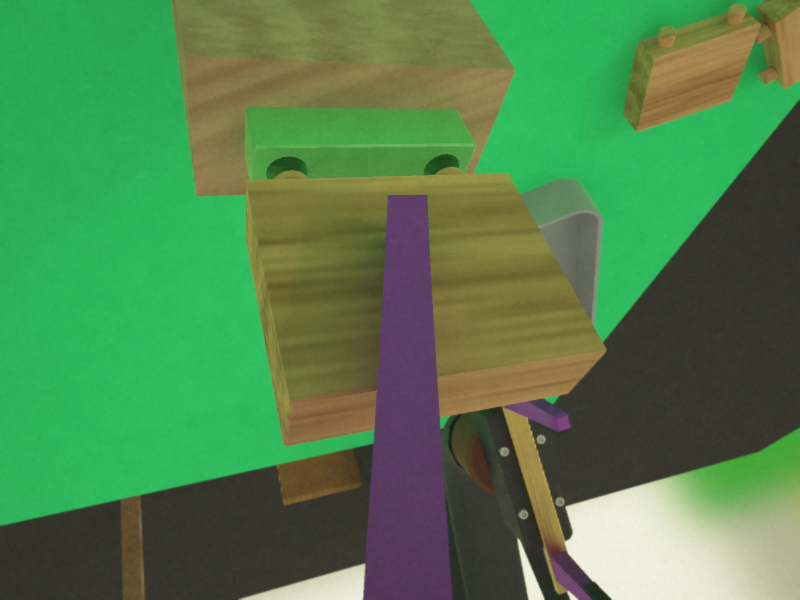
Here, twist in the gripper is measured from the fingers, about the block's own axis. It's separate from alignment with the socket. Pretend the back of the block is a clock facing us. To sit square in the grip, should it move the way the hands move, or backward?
It should move backward, 13°.
